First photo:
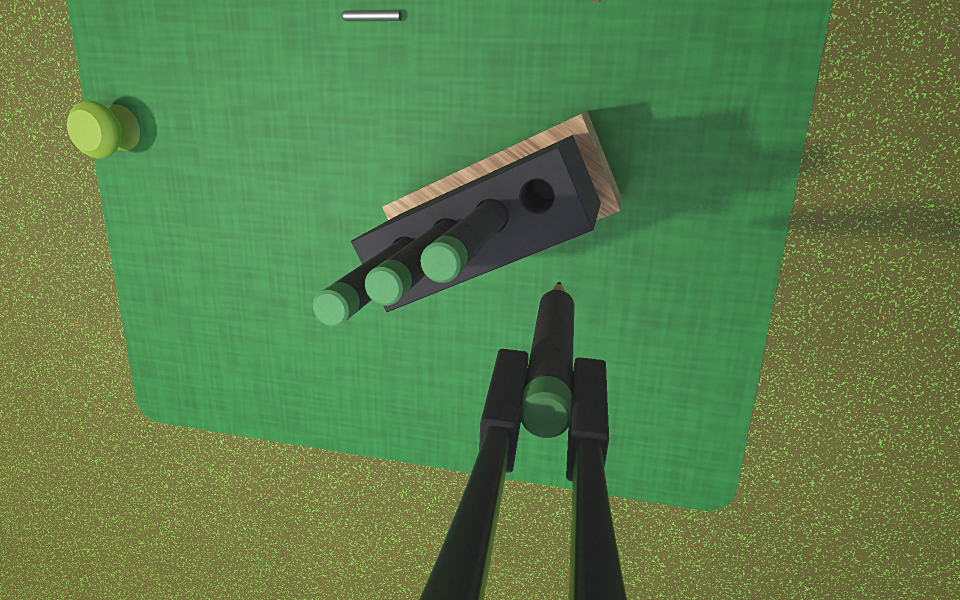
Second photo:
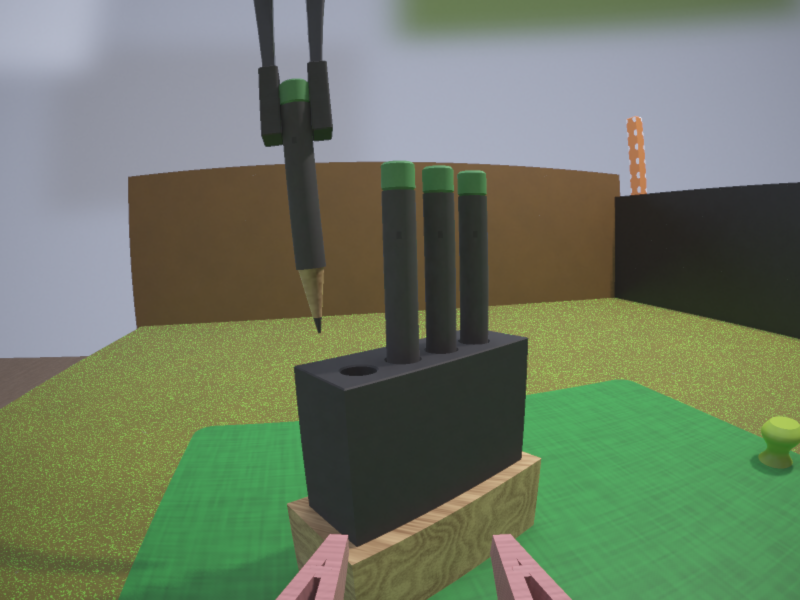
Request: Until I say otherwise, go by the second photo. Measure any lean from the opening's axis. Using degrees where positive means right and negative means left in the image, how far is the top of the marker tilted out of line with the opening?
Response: -4°

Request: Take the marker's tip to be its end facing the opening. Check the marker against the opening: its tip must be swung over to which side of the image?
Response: Left

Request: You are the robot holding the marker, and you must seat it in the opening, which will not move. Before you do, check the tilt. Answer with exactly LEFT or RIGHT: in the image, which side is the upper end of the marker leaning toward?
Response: LEFT

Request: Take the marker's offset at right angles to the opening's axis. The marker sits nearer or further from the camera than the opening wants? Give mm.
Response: Further, 31.9 mm.

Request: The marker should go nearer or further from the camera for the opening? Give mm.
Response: Nearer, 31.9 mm.

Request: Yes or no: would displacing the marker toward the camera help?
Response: Yes

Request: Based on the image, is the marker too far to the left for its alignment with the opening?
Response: Yes
